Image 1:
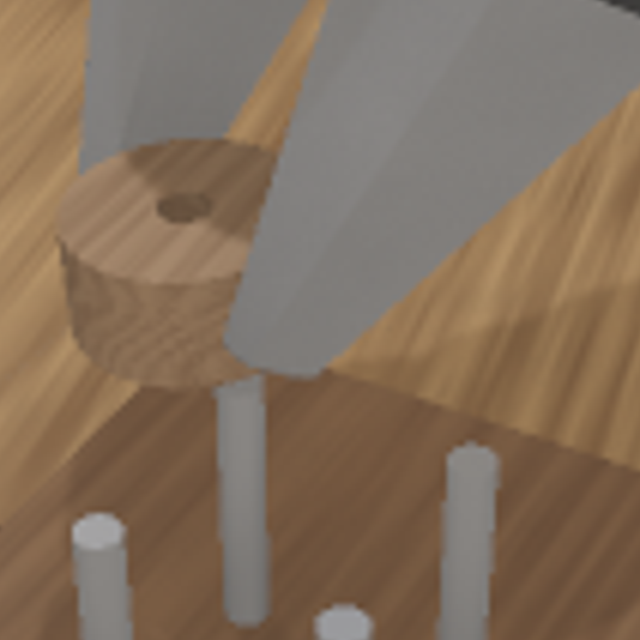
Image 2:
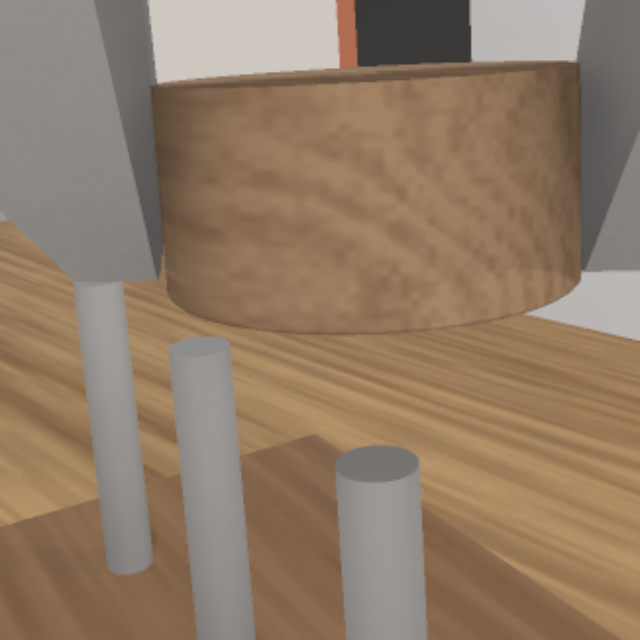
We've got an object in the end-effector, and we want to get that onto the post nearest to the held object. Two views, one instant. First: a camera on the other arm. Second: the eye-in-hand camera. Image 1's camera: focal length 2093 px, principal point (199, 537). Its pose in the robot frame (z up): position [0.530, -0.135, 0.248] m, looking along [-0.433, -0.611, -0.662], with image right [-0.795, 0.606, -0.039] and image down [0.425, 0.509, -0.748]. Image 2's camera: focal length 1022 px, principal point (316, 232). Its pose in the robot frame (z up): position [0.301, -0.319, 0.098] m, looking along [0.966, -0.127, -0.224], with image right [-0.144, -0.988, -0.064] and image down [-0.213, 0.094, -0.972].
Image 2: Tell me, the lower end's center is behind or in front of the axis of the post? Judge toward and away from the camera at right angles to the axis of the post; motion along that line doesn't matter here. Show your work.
Image 2: lower end at (372, 277), post at (377, 463)
Image 1: lower end at (195, 312), post at (239, 382)
Let g be the gap along the axis, d the offset away from image 2's camera, and s the offset to the right in image 2
s ≈ 0.5 mm
In image 2 it looks 16.0 mm out along the axis: 0.9 g + 0.44 d = 16.0
In image 1 it looks -6.0 mm across the axis (right is positive): -0.89 d - 0.45 s = -6.0
Solving: g = 14.6 mm, d = 6.5 mm
=> Behind
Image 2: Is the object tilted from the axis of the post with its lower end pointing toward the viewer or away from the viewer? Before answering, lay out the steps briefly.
Lower end at (372, 277)
10 mm back along its center line: (367, 165)
If it were straight, that would be at (366, 165)
The difference has a component of 0.7 px away from the viewer
At about 1.89 px/mm, that's 0.7 / 1.89 = 0.4 mm
Its top leans asin(0.4 / 10) = 2° that way, so its lower end points toward the viewer
=> Toward
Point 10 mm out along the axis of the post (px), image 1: (237, 327)
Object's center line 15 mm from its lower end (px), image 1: (186, 224)
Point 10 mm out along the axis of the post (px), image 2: (371, 352)
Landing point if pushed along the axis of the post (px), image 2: (380, 431)
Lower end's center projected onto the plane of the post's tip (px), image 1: (199, 393)
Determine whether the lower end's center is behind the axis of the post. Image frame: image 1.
No
